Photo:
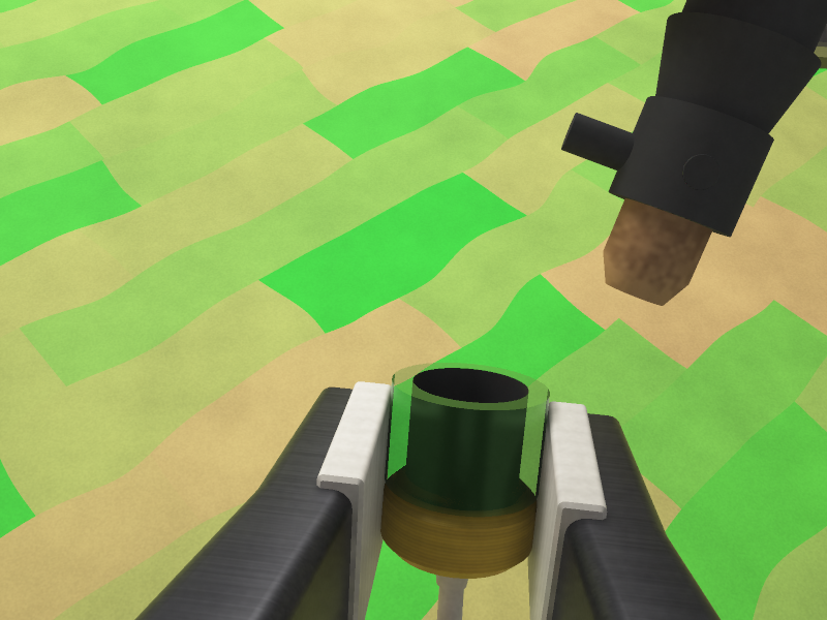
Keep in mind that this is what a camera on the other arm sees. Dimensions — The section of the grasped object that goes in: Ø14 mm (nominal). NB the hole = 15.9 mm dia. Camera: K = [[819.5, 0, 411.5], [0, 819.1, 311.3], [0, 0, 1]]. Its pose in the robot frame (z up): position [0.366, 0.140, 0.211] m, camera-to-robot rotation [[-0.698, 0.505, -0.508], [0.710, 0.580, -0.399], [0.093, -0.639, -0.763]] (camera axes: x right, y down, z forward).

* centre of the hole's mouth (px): x=470, y=384
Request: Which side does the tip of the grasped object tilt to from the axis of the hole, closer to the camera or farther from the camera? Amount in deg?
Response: closer, 4°
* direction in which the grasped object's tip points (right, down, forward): [-0.35, 0.92, 0.18]
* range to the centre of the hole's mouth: 11.3 cm
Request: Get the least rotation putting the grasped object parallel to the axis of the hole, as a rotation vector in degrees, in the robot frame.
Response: [9, 9, 10]
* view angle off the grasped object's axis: 86°
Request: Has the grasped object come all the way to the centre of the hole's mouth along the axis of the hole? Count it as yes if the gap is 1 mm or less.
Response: no
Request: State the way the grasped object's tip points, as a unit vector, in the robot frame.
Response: [0.61, 0.21, -0.76]
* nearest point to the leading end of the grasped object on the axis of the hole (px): x=478, y=305
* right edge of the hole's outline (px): x=528, y=391
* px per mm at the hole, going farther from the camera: 2.2
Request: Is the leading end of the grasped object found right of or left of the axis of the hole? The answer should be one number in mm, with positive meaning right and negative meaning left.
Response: +21.9
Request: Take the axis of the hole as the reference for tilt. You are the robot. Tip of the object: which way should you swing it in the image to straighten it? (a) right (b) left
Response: a
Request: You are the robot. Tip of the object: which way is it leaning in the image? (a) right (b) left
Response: b
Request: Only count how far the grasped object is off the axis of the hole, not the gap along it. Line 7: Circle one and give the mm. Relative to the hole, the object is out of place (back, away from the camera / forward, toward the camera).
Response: Back, away from the camera, 23.3 mm
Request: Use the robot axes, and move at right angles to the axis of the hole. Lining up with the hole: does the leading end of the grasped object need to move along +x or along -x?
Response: +x
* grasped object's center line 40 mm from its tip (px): x=741, y=44
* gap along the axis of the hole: 11.1 mm
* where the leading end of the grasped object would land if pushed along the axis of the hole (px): x=624, y=362
